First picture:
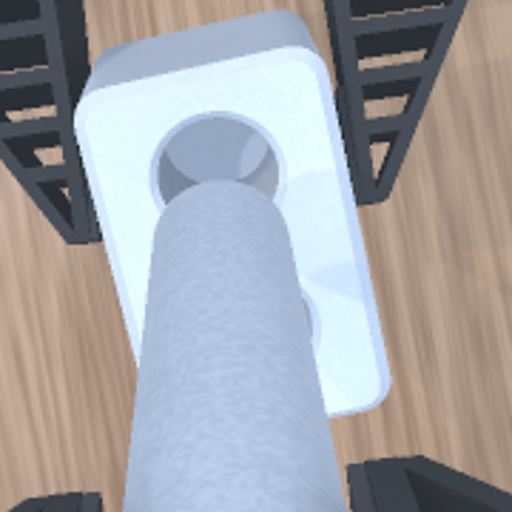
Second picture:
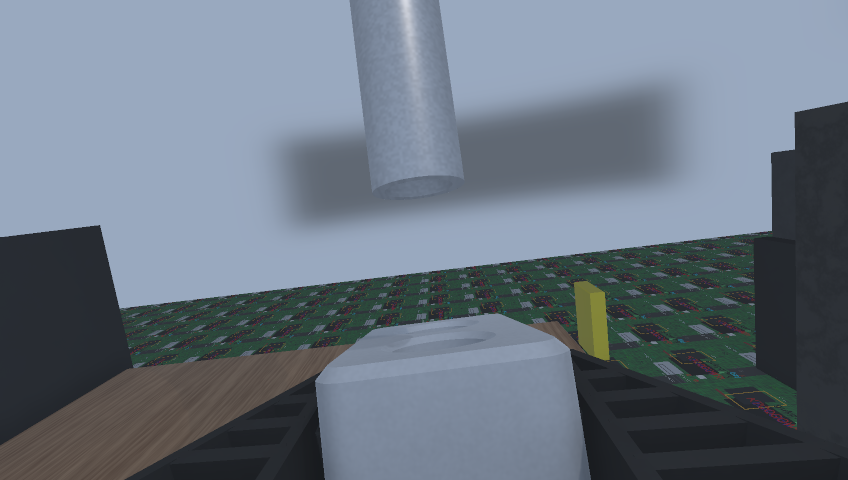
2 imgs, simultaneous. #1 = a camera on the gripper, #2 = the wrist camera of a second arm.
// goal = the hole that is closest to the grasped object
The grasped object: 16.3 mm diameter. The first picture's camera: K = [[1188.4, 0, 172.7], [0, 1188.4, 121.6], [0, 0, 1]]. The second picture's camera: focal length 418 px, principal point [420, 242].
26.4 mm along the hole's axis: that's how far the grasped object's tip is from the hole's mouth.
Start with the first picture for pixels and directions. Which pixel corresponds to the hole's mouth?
[218, 178]

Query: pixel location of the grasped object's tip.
[221, 245]

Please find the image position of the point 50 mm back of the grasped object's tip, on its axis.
[232, 474]

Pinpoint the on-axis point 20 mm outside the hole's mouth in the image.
[220, 227]

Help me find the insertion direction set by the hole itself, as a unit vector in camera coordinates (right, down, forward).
[0.02, -0.26, 0.97]

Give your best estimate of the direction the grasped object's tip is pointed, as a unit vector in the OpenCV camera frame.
[0.02, -0.26, 0.97]

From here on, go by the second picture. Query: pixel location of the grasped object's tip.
[418, 188]

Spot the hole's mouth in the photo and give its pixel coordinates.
[438, 340]

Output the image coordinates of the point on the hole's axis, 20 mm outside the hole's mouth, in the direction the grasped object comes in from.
[423, 224]

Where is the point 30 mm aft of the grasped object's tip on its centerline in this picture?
[397, 29]

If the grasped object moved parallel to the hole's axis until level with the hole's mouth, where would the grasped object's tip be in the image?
[438, 340]

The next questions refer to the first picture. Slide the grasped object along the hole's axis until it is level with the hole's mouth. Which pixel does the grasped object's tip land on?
[218, 178]
